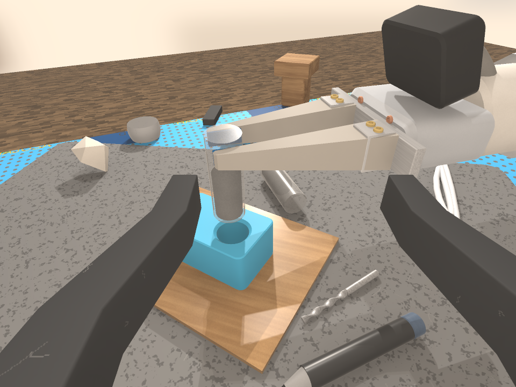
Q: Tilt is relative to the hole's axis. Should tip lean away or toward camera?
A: toward

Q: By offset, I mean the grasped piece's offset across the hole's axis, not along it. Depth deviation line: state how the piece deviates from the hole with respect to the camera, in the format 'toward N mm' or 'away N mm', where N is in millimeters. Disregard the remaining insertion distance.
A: away 7 mm

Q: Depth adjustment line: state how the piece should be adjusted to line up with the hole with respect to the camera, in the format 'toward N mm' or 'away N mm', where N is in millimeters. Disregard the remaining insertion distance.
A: toward 7 mm

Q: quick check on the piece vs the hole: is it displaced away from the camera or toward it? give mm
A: away from the camera, 7 mm
